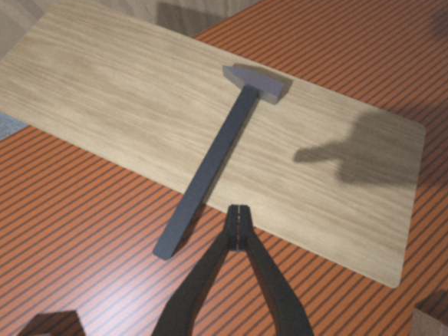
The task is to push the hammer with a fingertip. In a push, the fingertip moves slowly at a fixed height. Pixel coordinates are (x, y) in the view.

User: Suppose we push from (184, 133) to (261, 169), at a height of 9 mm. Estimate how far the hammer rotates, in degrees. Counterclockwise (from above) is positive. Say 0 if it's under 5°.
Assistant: 39
